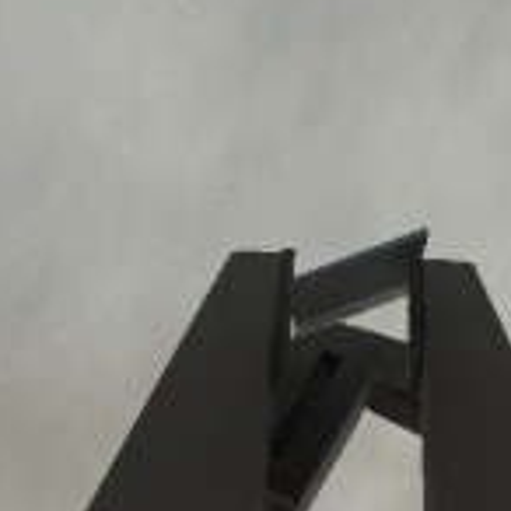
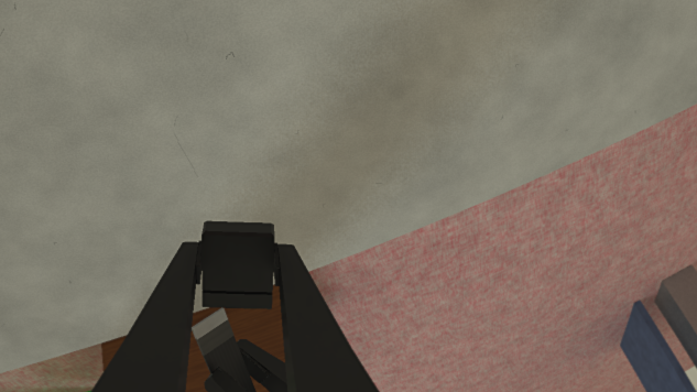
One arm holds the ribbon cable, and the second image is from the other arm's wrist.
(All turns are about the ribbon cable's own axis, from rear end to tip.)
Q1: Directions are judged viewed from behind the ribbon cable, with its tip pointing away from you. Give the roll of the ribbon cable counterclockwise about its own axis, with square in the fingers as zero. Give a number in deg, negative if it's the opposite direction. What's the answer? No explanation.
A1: +24
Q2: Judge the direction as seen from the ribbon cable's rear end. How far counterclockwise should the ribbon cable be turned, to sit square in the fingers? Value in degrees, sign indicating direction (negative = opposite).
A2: -24
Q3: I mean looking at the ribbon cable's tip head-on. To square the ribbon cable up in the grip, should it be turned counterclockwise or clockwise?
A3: Counterclockwise
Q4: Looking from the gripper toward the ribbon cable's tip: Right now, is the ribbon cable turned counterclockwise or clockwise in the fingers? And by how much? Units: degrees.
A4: Counterclockwise, 24 deg
